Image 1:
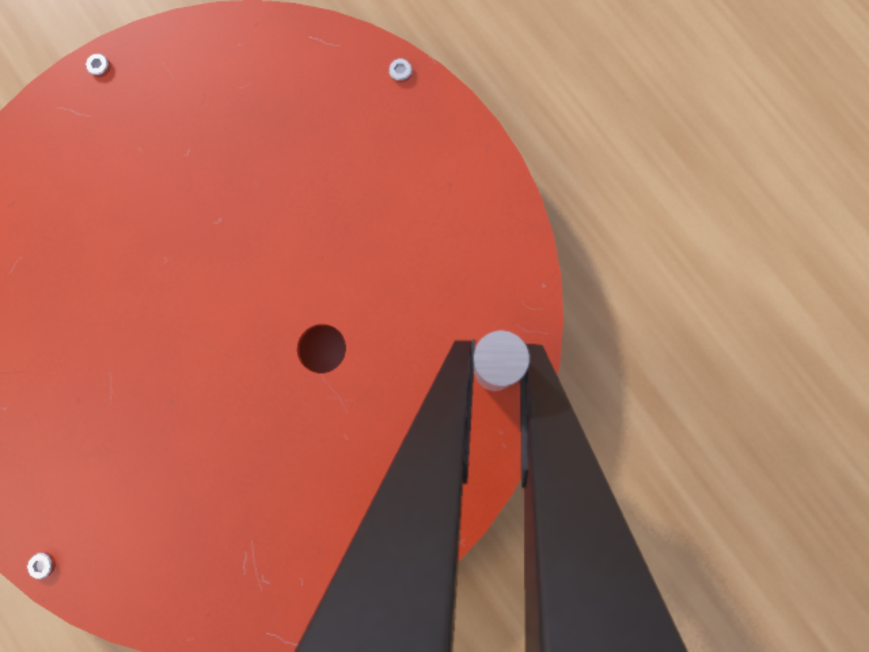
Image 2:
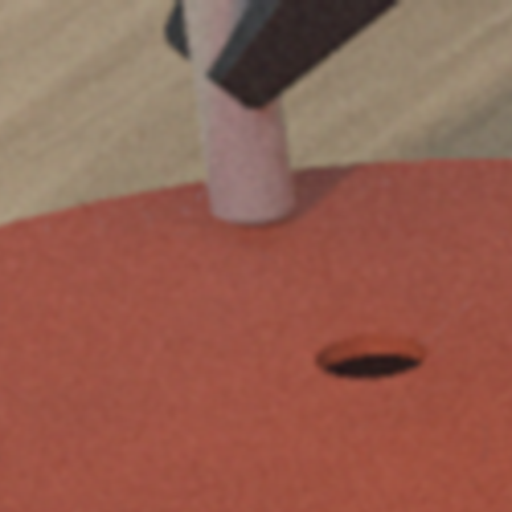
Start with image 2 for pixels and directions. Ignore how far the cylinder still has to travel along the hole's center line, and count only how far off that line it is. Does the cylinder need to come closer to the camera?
Yes.

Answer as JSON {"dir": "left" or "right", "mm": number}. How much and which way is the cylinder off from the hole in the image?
{"dir": "left", "mm": 10.5}

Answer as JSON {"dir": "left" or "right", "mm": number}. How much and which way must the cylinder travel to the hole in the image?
{"dir": "right", "mm": 10.5}

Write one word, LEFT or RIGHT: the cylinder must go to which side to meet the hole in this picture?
RIGHT
